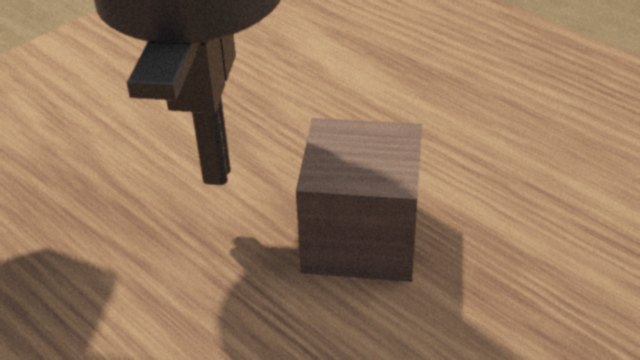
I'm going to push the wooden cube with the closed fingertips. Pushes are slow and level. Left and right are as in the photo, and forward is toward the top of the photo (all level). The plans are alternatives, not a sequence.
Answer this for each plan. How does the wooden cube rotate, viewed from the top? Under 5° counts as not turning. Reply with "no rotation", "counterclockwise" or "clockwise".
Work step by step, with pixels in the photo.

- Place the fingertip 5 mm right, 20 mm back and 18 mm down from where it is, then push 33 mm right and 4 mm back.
Center of mass: (361, 198)
Path: (232, 251) to (326, 257)
Looking along the push, its line passes 19 mm right of the center of mass.
Pushing on the right turns it counterclockwise.
Answer: counterclockwise

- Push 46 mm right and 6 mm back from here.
Center of mass: (361, 198)
Path: (216, 175) to (345, 184)
The line of the push goes through the center of mass.
That leaves almost no lever to turn it.
Answer: no rotation

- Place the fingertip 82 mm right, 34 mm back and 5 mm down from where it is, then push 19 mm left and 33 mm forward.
Center of mass: (361, 198)
Path: (457, 249) to (394, 184)
Looking along the push, its line passes 14 mm right of the center of mass.
Pushing on the right turns it counterclockwise.
Answer: counterclockwise

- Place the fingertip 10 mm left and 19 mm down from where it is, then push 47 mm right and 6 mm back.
Center of mass: (361, 198)
Path: (195, 214) to (320, 223)
The line of the push goes through the center of mass.
That leaves almost no lever to turn it.
Answer: no rotation

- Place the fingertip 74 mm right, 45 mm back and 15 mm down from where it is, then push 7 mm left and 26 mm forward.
Center of mass: (361, 198)
Path: (433, 294) to (407, 238)
Looking along the push, its line passes 13 mm right of the center of mass.
Pushing on the right turns it counterclockwise.
Answer: counterclockwise

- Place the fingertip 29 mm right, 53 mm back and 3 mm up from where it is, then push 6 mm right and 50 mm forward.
Center of mass: (361, 198)
Path: (292, 278) to (313, 172)
Looking along the push, its line passes 17 mm left of the center of mass.
Pushing on the left turns it clockwise.
Answer: clockwise

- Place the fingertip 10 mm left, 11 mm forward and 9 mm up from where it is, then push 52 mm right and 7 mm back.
Center of mass: (361, 198)
Path: (189, 137) to (335, 146)
Looking along the push, its line passes 10 mm left of the center of mass.
Pushing on the left turns it clockwise.
Answer: clockwise

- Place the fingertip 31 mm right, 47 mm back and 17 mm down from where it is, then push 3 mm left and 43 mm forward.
Center of mass: (361, 198)
Path: (303, 306) to (297, 217)
Looking along the push, its line passes 23 mm left of the center of mass.
Pushing on the left turns it clockwise.
Answer: clockwise
